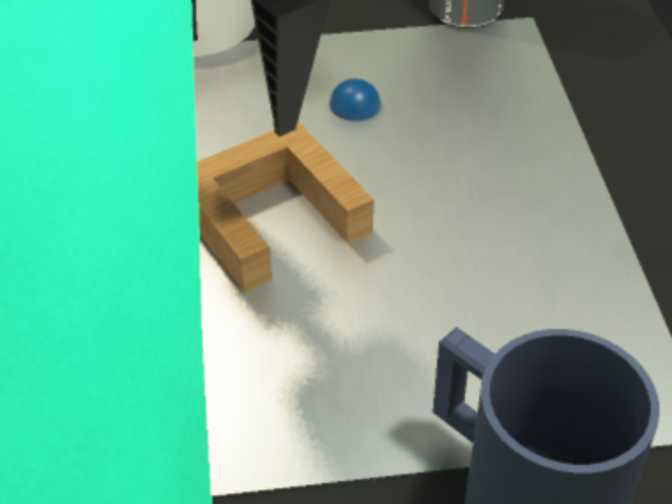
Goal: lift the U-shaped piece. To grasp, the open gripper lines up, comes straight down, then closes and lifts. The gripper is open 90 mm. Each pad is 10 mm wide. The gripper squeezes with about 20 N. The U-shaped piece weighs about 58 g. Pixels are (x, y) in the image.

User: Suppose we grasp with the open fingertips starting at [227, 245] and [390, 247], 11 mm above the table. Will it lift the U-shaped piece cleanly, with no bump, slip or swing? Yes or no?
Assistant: No
